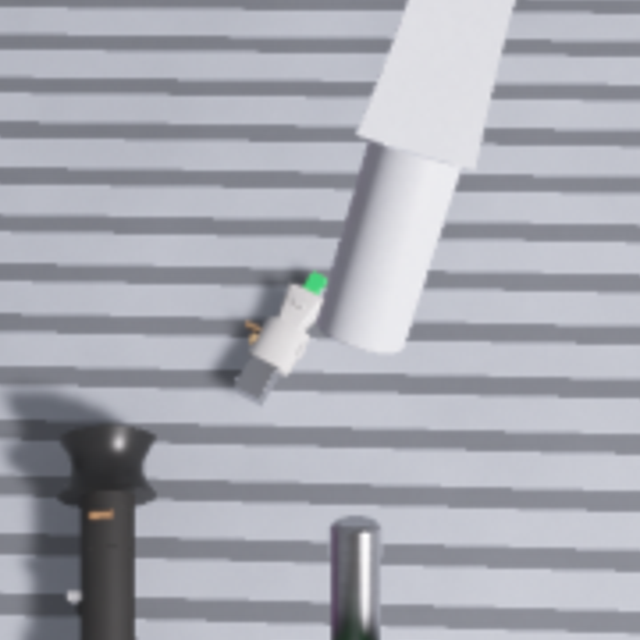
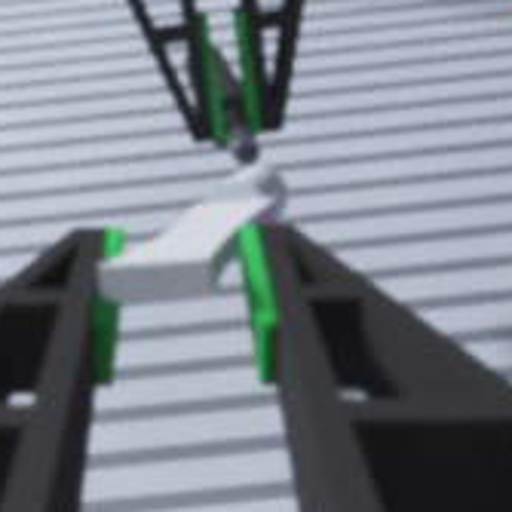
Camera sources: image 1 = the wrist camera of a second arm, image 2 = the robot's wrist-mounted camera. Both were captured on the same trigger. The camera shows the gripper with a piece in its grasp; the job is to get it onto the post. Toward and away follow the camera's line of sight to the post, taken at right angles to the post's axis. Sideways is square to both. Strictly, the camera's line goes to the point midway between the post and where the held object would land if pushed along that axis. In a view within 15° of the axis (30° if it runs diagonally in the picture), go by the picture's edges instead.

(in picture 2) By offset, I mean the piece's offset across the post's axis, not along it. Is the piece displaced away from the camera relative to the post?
Yes

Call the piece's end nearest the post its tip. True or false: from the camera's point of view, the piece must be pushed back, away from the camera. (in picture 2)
False

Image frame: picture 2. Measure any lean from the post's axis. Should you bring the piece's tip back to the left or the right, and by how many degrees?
The left, 13°

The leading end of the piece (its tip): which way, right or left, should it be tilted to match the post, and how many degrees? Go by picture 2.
Left, 13°

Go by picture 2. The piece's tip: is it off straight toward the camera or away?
Away, by 15°.

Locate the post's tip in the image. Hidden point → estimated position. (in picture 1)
(355, 521)

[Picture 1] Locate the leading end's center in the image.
(358, 336)

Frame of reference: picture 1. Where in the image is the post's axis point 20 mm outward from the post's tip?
(355, 348)

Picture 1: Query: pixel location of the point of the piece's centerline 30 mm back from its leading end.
(439, 73)

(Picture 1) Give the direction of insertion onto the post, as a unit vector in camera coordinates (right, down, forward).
[0.00, 0.99, 0.16]

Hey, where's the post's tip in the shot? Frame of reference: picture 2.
(246, 153)

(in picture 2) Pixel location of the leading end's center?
(260, 194)

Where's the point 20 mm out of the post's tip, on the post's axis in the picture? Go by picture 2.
(259, 180)

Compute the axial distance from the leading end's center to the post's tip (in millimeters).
21.1 mm

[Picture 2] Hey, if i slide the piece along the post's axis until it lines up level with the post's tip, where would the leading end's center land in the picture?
(246, 164)

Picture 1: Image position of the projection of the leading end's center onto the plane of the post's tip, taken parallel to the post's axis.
(358, 516)

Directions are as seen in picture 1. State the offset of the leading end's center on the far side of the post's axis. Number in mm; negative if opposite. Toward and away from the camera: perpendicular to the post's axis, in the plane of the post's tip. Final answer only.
2.2

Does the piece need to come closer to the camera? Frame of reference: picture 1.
Yes.

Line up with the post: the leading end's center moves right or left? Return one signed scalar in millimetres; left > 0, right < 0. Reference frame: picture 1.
0.4
